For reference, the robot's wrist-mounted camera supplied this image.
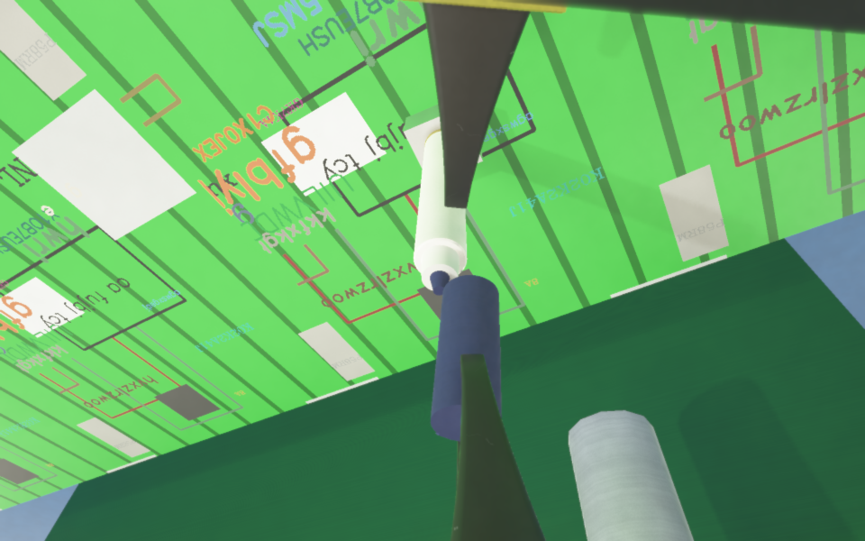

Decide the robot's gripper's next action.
Swing the grasped pen cap's rear end 3° right and 3° towards the camera, pivoting on its leading end. Move the grasped pen cap 10.4 mm left and 0.6 mm towards the camera. Then guide it straight on.
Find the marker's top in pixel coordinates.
(439, 290)
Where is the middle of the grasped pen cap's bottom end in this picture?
(470, 294)
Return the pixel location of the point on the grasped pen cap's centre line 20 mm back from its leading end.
(469, 342)
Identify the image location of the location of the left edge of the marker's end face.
(433, 290)
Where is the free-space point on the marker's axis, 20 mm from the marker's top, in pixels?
(437, 335)
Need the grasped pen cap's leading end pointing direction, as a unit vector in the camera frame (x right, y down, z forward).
[0.08, -0.68, 0.73]
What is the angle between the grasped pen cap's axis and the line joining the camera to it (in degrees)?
46°
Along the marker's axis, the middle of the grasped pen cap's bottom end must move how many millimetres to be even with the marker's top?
1.3 mm
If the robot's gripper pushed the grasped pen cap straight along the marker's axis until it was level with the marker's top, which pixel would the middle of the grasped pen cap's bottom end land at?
(470, 292)
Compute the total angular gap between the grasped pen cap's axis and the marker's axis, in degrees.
5°
